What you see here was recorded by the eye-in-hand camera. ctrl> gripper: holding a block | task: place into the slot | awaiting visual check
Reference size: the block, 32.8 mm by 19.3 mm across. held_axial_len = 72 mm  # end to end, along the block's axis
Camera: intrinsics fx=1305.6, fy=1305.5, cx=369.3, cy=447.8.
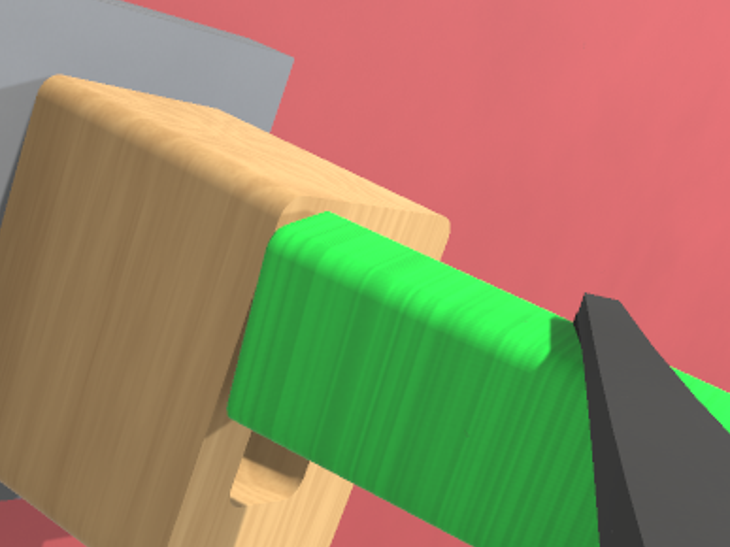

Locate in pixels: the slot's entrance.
(292, 417)
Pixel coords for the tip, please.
(278, 315)
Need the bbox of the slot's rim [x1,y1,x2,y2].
[223, 327, 359, 509]
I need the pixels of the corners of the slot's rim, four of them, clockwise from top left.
(288, 327), (359, 328), (296, 497), (223, 509)
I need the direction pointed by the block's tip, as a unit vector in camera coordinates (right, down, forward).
[-0.85, -0.44, 0.31]
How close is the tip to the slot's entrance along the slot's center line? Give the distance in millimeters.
2.4 mm
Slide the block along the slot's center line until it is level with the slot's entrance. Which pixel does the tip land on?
(267, 308)
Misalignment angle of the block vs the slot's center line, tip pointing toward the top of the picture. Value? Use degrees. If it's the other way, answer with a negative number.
-3
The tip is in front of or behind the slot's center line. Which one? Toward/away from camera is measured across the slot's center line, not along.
in front
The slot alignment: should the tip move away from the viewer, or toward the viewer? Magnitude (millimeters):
away, 22.7 mm
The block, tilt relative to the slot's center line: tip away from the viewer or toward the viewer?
toward
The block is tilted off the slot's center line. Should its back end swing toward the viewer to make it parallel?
yes
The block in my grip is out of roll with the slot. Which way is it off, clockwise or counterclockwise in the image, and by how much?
Counterclockwise, by 10°.
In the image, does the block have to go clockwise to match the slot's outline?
Yes.
